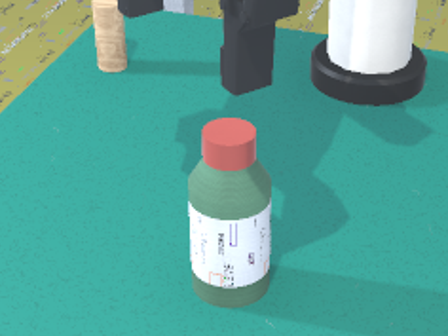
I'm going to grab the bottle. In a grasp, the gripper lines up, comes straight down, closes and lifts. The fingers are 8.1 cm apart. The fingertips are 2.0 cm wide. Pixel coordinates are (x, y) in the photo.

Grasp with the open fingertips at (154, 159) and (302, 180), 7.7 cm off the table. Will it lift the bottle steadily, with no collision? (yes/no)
yes
